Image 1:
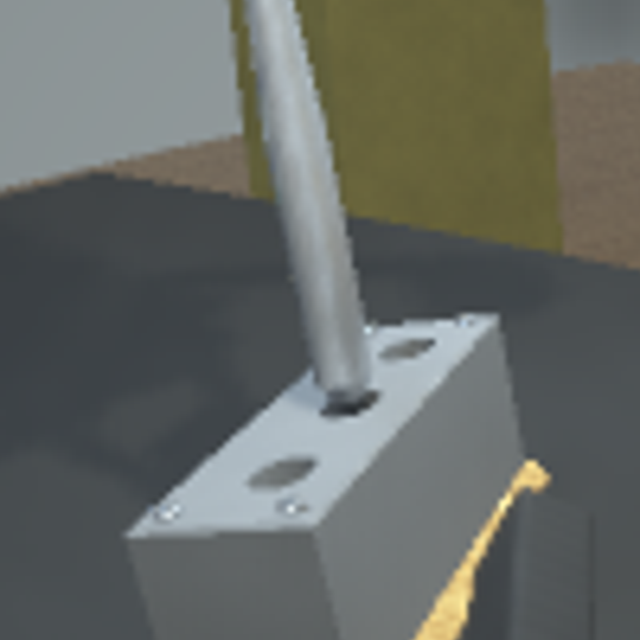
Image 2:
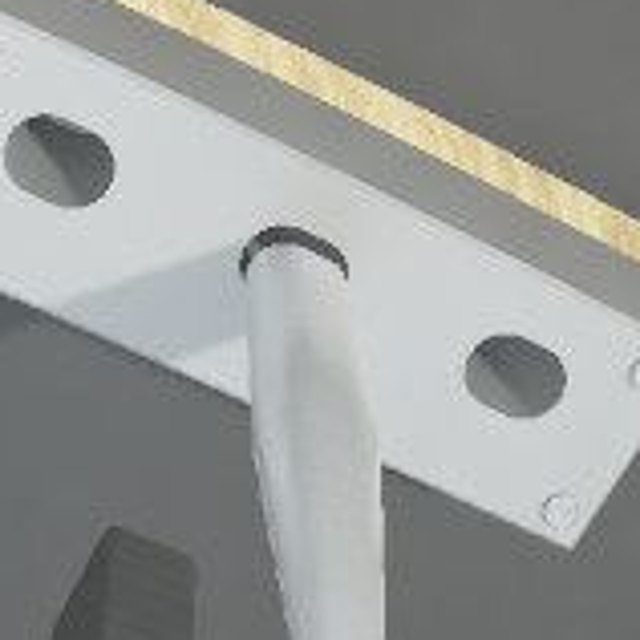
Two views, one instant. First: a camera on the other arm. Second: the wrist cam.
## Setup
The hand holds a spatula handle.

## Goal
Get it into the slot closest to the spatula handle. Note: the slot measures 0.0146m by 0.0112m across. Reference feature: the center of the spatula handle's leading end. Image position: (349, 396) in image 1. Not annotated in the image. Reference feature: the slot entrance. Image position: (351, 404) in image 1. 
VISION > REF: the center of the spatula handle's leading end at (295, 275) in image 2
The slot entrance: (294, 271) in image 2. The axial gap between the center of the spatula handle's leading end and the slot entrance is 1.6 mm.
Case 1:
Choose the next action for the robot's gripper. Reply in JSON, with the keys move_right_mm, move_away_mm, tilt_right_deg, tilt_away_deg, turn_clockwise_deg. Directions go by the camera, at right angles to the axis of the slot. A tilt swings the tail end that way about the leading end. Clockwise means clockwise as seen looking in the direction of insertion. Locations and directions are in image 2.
{"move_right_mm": 0.0, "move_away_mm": 0.0, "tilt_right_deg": 0, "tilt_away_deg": 0, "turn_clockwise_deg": 0}
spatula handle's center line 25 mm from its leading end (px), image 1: (322, 270)
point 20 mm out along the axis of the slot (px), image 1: (329, 304)
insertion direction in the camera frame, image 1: [0.16, 0.93, 0.35]
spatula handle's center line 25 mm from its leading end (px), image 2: (304, 352)
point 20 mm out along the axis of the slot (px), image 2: (301, 330)
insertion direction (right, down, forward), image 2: [0.00, -0.47, 0.88]
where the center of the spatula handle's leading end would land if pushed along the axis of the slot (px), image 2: (294, 271)
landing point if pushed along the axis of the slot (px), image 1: (351, 404)
